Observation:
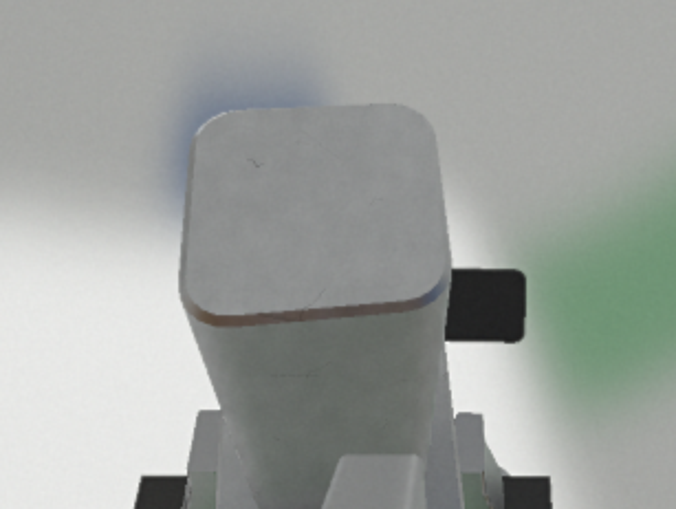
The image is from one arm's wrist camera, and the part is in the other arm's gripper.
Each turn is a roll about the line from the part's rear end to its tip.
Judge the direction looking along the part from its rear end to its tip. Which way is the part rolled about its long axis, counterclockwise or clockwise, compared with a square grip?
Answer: Clockwise

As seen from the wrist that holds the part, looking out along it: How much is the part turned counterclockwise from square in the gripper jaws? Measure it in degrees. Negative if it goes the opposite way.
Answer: -7.1

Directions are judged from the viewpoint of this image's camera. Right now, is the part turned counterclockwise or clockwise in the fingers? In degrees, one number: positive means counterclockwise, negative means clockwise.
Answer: 7.1

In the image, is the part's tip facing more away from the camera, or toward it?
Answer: Toward

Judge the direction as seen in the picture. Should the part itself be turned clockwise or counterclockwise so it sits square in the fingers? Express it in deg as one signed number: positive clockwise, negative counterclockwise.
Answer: 7.1
